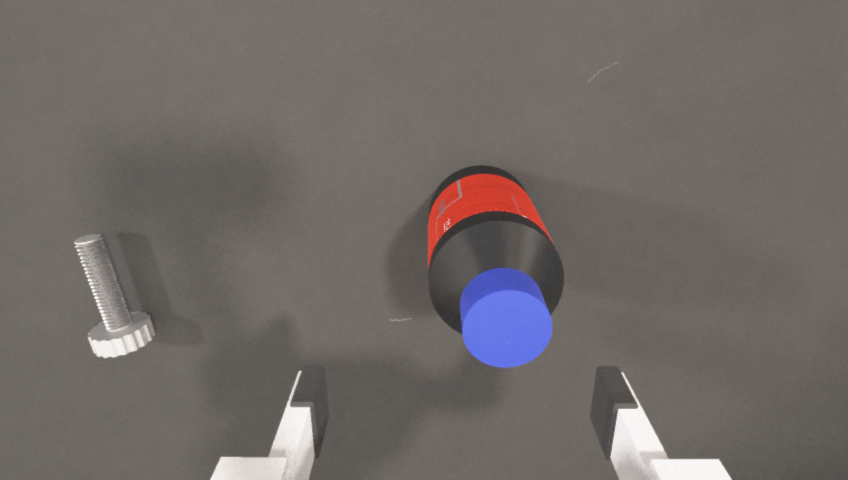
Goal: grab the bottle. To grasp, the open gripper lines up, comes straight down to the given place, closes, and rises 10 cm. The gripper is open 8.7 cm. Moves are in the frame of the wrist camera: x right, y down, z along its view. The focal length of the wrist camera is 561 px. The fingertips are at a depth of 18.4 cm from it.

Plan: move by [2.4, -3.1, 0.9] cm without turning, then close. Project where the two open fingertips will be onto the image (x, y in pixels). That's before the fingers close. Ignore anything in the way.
[401, 295] and [654, 295]

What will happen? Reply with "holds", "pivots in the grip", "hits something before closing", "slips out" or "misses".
holds

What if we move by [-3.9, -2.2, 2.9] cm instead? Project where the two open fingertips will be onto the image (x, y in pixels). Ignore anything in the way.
[237, 313] and [466, 313]

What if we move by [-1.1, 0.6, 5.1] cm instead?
[321, 372] and [528, 373]
